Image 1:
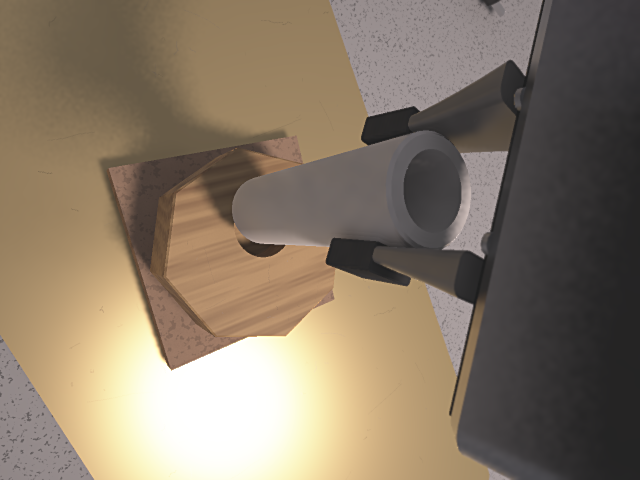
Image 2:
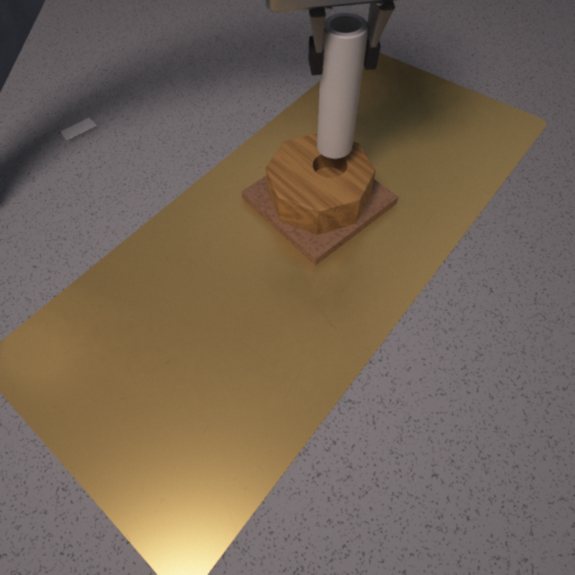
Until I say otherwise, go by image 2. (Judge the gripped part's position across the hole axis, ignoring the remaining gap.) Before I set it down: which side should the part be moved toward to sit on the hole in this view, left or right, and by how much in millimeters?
Left, 3 millimeters

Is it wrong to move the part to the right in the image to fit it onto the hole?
Yes

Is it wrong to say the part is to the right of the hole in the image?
No

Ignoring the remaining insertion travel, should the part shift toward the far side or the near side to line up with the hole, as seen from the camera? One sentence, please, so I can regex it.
It should shift toward the near side.
